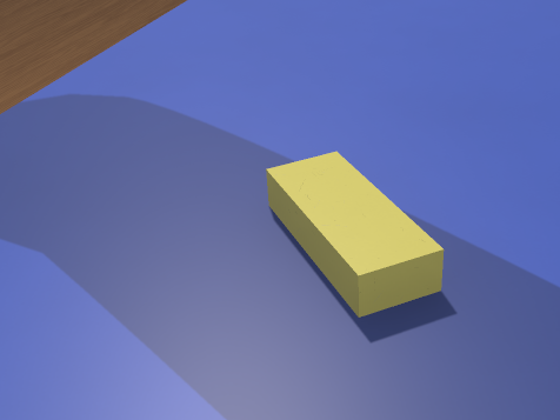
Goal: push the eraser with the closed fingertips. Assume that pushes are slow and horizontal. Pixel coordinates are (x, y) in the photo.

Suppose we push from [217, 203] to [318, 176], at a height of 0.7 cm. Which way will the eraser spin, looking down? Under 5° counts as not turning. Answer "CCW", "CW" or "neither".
CW
